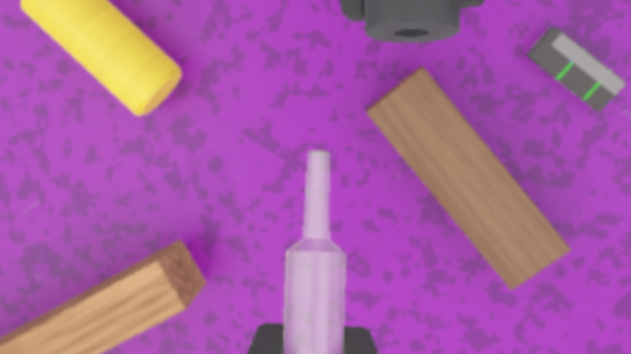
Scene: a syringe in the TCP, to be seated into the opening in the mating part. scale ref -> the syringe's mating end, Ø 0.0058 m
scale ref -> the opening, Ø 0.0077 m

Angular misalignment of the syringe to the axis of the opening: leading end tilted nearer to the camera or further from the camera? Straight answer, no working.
Further

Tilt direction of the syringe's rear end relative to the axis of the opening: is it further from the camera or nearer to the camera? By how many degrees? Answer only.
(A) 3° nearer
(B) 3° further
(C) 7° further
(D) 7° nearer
D

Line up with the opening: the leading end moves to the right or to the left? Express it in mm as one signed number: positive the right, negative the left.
+19.9

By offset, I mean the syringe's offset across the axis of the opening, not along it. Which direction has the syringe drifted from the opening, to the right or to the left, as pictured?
It has drifted to the left.

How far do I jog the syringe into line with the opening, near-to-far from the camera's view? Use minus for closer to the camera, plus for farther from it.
+3.7 mm
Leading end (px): (318, 152)
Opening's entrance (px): (411, 33)
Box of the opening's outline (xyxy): [394, 28, 429, 37]
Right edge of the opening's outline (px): (429, 33)
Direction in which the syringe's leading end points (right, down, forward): [0.04, -0.99, 0.16]
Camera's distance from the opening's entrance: 16.4 cm
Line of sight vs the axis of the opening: 77°
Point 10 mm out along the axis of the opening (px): (410, 77)
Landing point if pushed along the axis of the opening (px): (321, 29)
